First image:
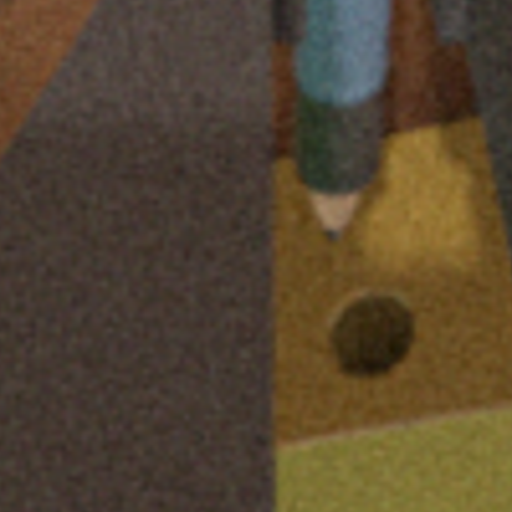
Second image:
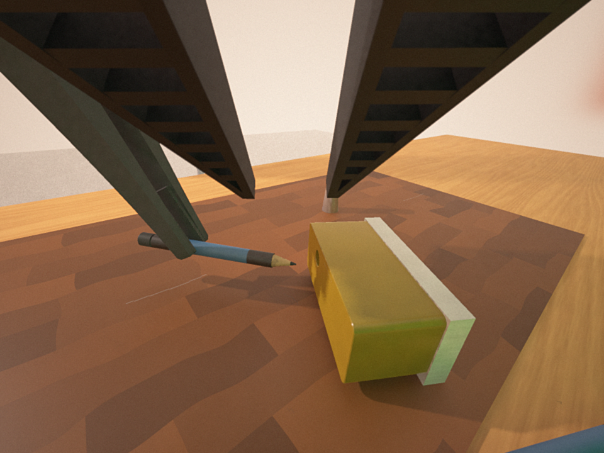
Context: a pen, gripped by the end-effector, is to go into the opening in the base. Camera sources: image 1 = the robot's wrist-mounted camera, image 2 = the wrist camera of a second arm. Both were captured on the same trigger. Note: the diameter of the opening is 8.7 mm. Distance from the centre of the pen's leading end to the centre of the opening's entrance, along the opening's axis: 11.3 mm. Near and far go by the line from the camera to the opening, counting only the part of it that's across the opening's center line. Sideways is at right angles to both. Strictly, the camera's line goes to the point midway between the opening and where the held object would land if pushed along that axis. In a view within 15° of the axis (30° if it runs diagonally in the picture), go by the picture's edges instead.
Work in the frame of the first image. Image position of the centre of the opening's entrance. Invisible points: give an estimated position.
x=370, y=332

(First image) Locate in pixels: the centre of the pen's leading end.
x=333, y=237

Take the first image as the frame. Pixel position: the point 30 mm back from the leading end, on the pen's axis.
x=340, y=42

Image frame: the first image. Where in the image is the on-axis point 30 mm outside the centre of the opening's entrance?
x=266, y=157

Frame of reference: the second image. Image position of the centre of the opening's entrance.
x=317, y=258

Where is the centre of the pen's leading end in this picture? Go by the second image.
x=296, y=264

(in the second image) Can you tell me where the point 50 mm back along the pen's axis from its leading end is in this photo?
x=209, y=249

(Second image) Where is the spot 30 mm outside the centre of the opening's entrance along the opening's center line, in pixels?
x=261, y=261

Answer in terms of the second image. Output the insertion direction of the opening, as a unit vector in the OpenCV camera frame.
[0.99, -0.03, 0.16]

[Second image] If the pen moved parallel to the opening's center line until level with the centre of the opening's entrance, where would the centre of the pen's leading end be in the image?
x=316, y=263

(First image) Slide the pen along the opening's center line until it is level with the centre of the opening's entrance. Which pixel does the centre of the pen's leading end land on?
x=369, y=300

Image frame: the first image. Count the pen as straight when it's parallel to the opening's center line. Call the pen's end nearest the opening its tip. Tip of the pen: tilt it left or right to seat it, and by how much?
Right by 17°

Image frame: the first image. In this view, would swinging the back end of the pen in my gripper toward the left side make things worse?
No

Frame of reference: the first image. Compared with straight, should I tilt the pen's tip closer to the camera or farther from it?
Closer to the camera.

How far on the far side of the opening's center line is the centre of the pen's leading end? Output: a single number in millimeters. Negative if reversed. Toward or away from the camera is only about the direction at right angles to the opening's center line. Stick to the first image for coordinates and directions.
3.1

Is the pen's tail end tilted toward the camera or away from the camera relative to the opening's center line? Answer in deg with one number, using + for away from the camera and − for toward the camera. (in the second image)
16
